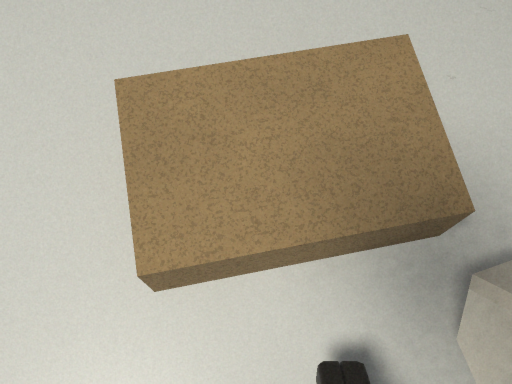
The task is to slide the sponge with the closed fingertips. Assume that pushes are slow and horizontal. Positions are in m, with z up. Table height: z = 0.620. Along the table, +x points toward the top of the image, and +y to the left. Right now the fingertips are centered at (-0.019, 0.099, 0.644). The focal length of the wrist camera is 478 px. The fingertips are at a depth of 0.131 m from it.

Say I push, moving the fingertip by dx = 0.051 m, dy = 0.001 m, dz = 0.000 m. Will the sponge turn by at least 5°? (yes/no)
yes
